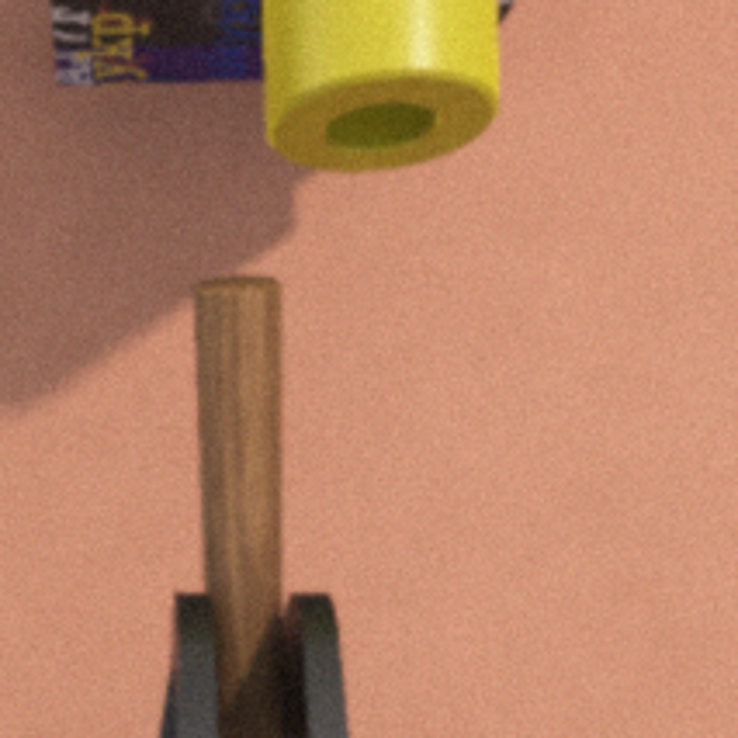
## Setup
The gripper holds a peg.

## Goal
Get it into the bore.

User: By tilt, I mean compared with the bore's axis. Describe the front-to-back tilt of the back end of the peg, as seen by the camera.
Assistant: Leaning away from the camera
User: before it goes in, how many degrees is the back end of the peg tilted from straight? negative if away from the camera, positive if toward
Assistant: -26°
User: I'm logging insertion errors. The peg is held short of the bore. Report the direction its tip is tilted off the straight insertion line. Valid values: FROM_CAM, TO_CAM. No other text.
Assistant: TO_CAM
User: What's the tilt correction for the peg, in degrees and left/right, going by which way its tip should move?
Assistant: 2° left
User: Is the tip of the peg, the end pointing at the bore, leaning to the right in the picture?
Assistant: Yes
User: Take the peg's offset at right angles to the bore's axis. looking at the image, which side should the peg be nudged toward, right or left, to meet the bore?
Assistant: right
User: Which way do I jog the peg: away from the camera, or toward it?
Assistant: toward
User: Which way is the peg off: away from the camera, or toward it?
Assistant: away
